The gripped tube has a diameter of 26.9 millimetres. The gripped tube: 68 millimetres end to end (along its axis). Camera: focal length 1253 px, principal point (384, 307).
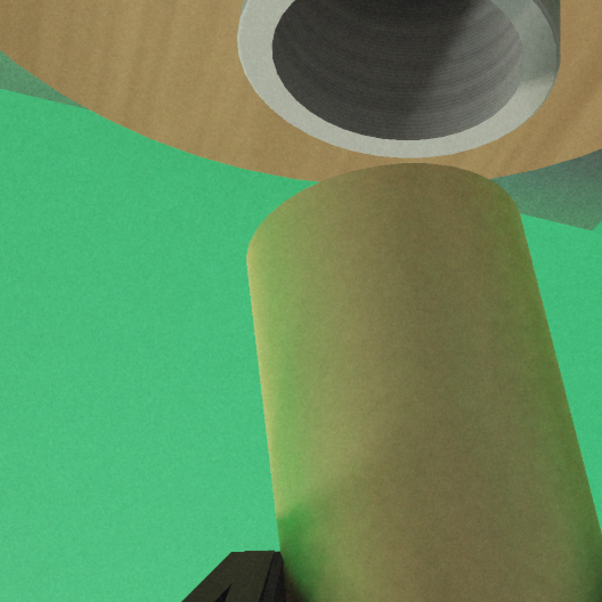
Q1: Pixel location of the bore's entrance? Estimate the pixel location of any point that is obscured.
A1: (397, 62)
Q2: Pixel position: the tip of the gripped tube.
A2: (385, 249)
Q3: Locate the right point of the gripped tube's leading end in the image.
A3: (519, 236)
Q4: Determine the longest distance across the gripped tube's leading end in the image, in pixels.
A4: 276 px
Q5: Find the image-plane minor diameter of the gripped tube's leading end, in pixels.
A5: 152 px
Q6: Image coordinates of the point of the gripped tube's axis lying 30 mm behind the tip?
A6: (438, 541)
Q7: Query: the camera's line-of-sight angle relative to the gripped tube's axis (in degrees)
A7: 57 deg
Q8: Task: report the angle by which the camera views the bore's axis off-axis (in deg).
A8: 49 deg
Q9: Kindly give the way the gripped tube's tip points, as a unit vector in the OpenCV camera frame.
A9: [-0.15, -0.85, 0.51]
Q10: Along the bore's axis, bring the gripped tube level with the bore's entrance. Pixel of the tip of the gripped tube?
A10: (402, 46)
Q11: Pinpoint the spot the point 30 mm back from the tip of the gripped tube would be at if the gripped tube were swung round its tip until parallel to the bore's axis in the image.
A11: (359, 545)
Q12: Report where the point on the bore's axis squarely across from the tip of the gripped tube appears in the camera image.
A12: (380, 262)
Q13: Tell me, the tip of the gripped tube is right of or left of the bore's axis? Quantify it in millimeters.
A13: Right, 0.3 mm
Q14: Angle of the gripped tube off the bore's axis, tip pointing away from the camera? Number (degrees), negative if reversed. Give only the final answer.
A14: +1
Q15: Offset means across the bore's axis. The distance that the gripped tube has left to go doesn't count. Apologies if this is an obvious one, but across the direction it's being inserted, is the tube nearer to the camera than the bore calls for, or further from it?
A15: nearer
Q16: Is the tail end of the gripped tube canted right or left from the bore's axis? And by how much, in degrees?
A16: Right, 13 deg
